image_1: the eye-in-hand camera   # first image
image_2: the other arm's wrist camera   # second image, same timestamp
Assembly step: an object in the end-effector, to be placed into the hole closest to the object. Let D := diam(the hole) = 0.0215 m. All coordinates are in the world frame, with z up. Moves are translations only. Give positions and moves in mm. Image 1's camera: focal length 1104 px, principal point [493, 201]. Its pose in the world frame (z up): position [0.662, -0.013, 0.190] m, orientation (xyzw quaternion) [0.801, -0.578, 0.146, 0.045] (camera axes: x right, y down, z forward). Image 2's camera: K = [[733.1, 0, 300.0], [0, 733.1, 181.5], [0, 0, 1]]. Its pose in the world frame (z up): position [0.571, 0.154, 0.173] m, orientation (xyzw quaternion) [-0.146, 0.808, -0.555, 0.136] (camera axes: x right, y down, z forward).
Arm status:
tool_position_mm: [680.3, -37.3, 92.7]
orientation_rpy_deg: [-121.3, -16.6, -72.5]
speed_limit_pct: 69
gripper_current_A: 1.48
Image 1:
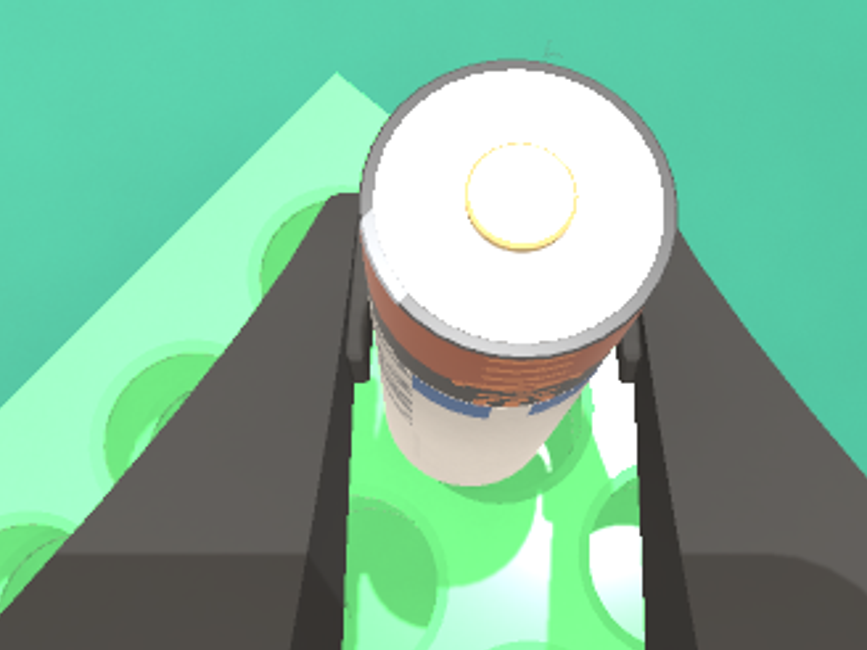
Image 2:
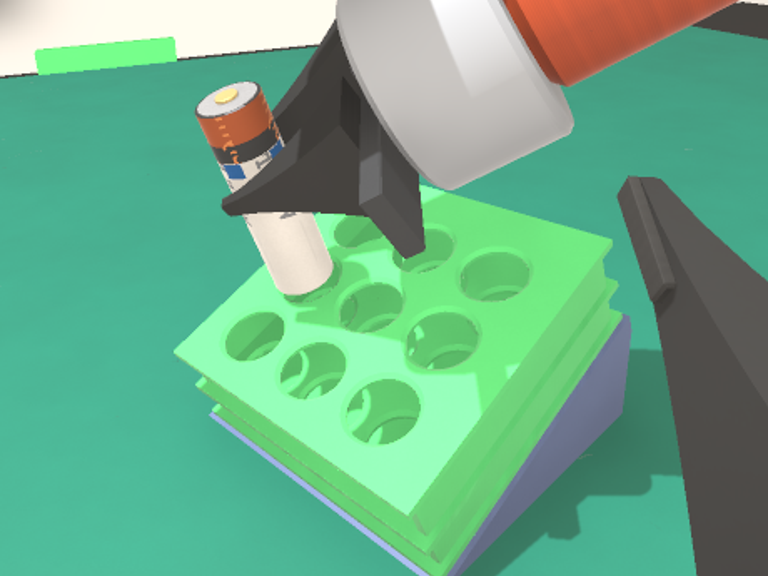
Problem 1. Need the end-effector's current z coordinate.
92.7 mm
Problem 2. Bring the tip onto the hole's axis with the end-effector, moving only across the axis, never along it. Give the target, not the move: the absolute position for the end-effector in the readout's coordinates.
[681.4, -40.7, 93.8]
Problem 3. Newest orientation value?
[-121.3, -16.6, -72.5]
